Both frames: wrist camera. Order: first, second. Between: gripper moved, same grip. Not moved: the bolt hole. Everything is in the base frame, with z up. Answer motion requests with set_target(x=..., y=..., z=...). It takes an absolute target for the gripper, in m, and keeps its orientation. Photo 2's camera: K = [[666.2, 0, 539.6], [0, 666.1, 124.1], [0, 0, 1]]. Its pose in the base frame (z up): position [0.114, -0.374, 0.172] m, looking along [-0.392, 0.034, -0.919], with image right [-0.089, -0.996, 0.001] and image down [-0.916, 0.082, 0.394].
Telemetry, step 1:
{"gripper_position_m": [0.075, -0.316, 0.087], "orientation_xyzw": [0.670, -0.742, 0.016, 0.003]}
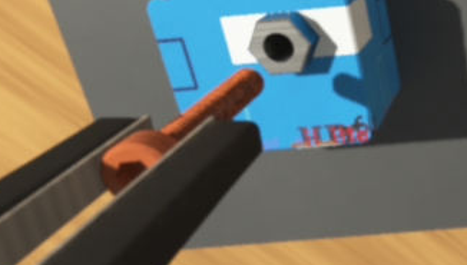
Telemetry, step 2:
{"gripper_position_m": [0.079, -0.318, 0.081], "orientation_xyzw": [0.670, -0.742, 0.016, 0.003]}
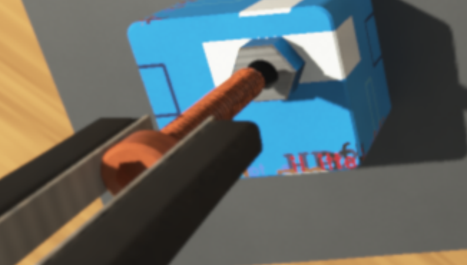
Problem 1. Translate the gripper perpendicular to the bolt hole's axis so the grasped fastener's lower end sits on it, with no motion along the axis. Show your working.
Now at [0.079, -0.318, 0.081]
Move by [-0.001, 0.000, 0.000]
x: 0.079 - 0.001 = 0.078
y: -0.318 + 0.000 = -0.318
z: 0.081 + 0.000 = 0.081
Answer: set_target(x=0.078, y=-0.318, z=0.081)

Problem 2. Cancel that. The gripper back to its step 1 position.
set_target(x=0.075, y=-0.316, z=0.087)

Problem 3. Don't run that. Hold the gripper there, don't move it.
set_target(x=0.079, y=-0.318, z=0.081)

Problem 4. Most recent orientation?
[0.670, -0.742, 0.016, 0.003]
